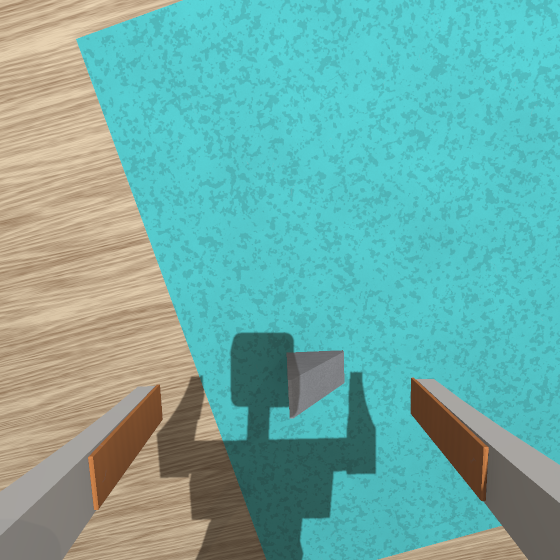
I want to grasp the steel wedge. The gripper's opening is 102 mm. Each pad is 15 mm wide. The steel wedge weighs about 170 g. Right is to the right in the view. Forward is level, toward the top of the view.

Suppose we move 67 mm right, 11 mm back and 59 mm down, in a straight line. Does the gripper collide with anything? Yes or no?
Yes
